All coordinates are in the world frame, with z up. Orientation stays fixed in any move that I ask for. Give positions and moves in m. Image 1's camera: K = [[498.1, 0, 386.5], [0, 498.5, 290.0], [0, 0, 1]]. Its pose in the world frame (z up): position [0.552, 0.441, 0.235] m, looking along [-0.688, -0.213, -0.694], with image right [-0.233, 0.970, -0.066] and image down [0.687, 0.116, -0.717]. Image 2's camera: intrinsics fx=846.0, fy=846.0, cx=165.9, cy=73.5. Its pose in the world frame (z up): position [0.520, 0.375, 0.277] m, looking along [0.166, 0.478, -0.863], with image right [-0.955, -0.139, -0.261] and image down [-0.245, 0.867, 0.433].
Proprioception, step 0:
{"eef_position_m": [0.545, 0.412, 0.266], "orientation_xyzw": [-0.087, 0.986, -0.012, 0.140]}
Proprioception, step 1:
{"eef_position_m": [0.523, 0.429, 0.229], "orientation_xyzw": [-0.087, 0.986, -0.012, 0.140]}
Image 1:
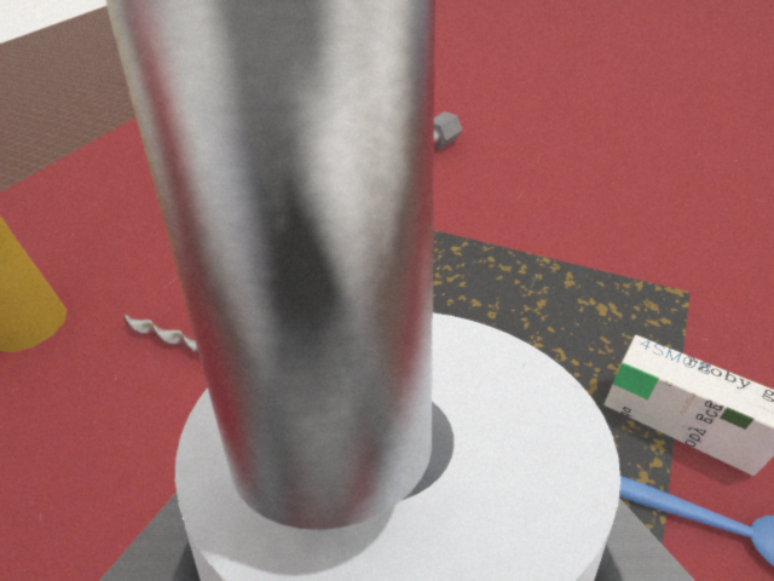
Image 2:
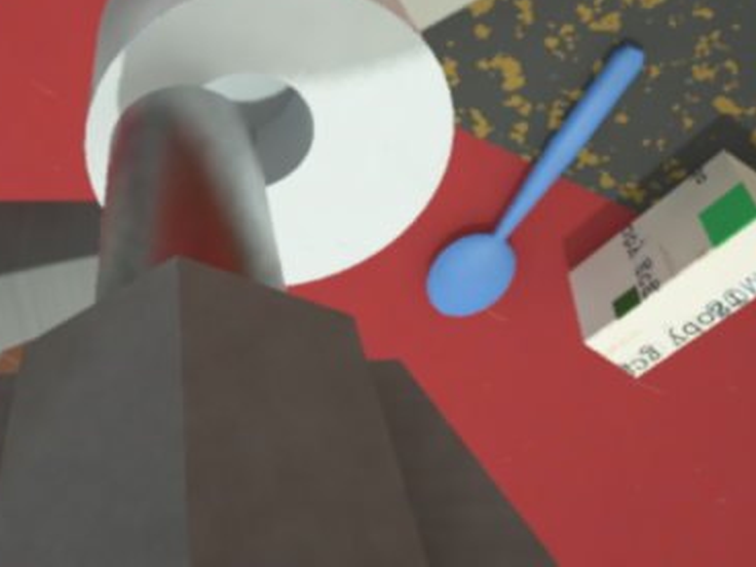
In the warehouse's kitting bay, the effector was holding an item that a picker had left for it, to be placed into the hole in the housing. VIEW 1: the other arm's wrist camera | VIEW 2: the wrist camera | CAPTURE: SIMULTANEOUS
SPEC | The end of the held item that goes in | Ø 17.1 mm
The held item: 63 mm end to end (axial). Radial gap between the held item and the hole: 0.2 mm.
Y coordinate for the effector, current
0.429 m
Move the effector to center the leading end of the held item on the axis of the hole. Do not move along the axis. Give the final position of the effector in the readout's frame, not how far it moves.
[0.515, 0.430, 0.227]
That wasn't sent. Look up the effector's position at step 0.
[0.545, 0.412, 0.266]
